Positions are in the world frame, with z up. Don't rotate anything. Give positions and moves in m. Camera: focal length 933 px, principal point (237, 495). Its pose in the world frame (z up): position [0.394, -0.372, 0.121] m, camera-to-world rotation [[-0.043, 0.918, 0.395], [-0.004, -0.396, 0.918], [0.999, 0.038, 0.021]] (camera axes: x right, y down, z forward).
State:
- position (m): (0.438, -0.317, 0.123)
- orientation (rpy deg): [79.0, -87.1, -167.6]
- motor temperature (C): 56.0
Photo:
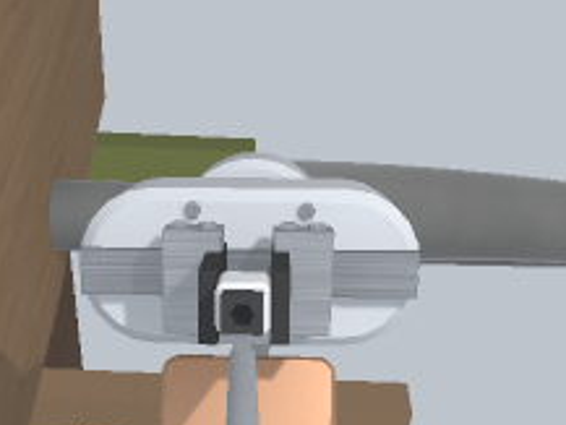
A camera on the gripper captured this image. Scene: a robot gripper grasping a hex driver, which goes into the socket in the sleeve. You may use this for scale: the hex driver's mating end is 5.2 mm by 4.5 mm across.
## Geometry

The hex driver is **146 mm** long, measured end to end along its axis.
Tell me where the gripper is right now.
(0.438, -0.317, 0.123)

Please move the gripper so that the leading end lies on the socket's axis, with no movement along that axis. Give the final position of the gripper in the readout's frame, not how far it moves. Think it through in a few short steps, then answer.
Now at (0.438, -0.317, 0.123)
Move by (-0.001, 0.000, -0.001)
x: 0.438 - 0.001 = 0.437
y: -0.317 + 0.000 = -0.317
z: 0.123 - 0.001 = 0.122
So: (0.437, -0.317, 0.122)
